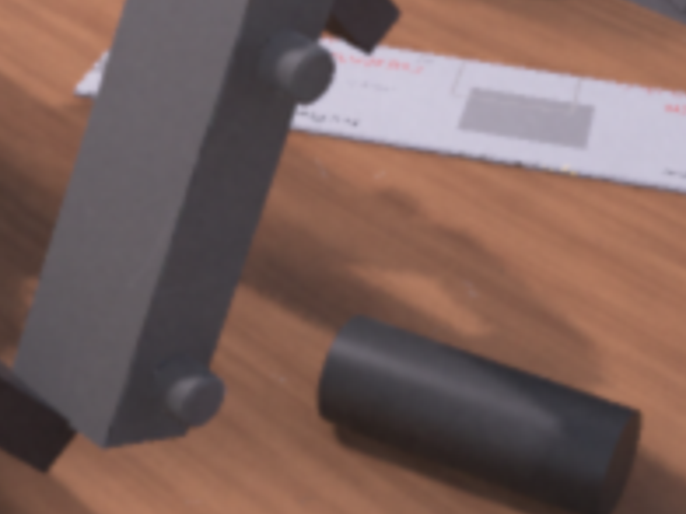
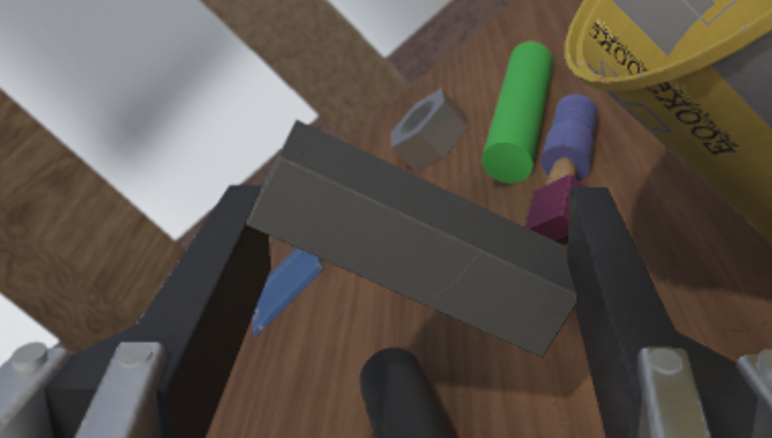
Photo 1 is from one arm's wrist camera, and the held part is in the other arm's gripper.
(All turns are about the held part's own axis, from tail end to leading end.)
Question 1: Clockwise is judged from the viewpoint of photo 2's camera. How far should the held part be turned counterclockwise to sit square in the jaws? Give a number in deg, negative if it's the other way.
28.0
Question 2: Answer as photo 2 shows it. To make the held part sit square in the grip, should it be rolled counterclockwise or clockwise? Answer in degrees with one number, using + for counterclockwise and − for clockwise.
28.0
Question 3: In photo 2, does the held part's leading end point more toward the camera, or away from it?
away
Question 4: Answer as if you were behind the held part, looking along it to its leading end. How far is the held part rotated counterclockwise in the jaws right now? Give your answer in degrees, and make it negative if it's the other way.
-28.0
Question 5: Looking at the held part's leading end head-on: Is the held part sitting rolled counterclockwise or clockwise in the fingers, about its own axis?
counterclockwise
